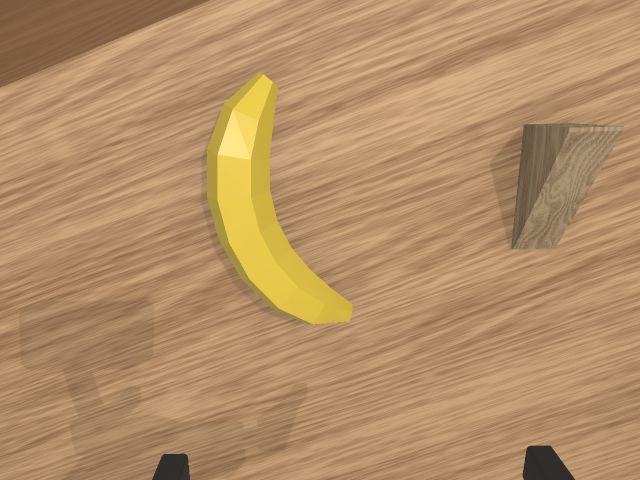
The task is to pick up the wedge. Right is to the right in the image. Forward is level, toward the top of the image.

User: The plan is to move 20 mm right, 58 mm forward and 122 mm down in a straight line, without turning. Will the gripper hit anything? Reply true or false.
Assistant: false
